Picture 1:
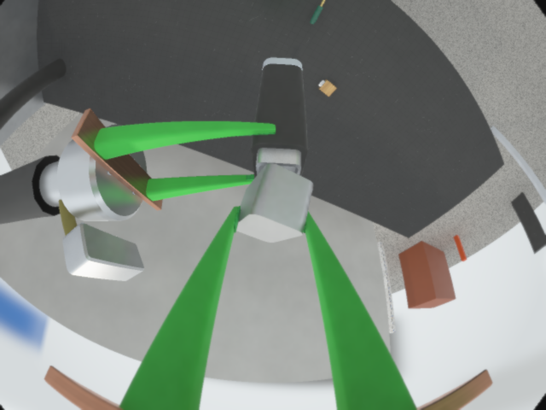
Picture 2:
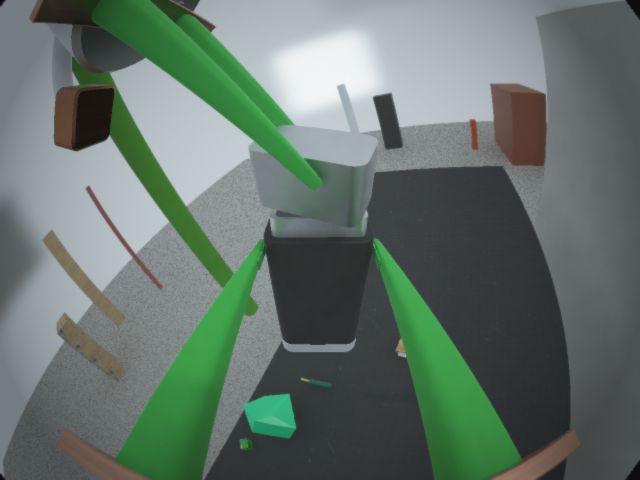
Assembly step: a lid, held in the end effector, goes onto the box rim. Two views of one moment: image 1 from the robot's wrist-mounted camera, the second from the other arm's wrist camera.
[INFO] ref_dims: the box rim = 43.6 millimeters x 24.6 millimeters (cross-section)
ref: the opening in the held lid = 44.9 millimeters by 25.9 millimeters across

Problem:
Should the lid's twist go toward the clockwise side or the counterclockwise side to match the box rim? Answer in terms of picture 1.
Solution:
counterclockwise
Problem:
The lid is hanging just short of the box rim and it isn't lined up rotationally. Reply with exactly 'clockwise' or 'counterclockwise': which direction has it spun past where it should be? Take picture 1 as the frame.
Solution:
clockwise
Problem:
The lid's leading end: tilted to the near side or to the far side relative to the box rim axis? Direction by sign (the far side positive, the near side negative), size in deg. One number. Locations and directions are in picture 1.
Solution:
1
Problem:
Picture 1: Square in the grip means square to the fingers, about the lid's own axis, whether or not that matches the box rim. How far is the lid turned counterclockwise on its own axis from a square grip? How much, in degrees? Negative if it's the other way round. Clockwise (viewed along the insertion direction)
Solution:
-22
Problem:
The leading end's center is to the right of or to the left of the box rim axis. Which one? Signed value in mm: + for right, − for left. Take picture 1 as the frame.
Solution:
-0.7
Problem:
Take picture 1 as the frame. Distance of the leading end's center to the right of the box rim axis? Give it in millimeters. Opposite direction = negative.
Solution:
-0.7
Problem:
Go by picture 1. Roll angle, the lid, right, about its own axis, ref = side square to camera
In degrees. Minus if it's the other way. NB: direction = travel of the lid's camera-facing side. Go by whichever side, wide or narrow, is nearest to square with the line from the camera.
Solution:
16
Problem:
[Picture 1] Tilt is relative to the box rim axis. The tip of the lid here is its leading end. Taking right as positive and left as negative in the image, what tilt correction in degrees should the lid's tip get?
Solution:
-12°
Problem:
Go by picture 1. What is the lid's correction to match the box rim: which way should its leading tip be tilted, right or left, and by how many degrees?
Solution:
Left, 12 degrees
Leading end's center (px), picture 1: (276, 187)
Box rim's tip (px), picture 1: (277, 182)
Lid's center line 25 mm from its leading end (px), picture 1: (264, 226)
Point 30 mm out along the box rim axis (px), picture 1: (275, 229)
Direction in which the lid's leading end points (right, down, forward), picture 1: [0.27, -0.89, 0.37]
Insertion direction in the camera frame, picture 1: [0.06, -0.93, 0.36]
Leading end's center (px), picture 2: (315, 197)
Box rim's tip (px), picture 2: (318, 205)
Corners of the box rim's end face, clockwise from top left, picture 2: (276, 195), (360, 195), (369, 218), (268, 219)
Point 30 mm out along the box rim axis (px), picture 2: (318, 142)
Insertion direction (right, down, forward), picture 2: [0.01, 0.82, 0.57]
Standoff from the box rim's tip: 4.6 mm
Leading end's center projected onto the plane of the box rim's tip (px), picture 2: (315, 206)
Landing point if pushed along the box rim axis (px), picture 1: (276, 181)
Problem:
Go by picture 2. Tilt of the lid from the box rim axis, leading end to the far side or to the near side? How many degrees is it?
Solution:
Far side, 12°
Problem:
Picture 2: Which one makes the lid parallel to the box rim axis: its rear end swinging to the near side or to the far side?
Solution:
Far side
